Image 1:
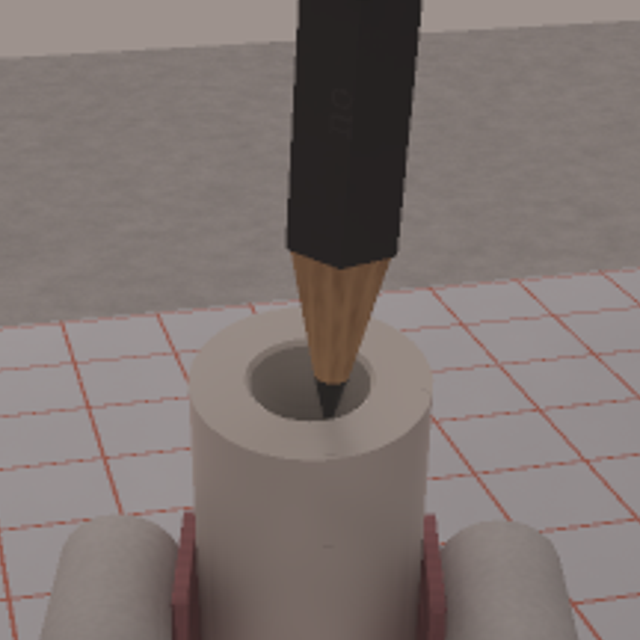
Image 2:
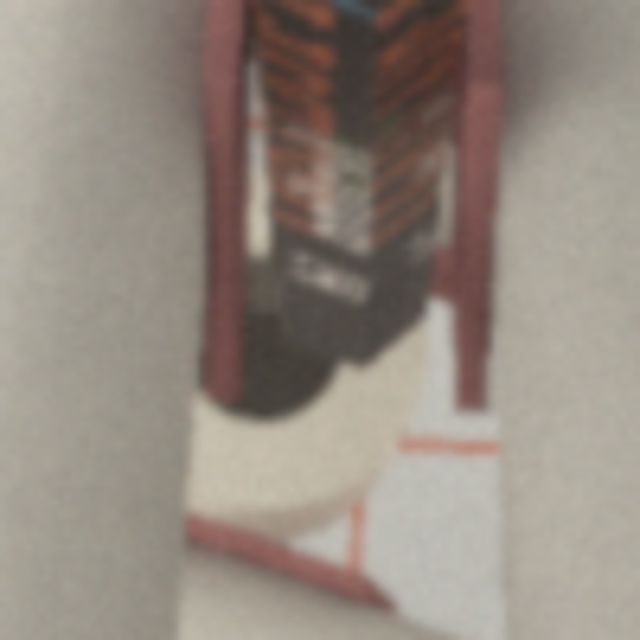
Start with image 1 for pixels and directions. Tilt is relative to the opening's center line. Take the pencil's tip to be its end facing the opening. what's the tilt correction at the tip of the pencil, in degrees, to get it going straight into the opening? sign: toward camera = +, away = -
-3°
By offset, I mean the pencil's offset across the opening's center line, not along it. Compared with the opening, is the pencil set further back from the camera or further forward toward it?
Further forward
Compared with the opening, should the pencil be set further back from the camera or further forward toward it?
Further back
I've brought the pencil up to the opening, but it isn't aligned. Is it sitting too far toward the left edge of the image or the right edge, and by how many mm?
The right edge, 2 mm
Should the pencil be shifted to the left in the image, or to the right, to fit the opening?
It should be shifted to the left.
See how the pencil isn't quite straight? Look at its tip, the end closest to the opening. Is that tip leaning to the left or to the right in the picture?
Left
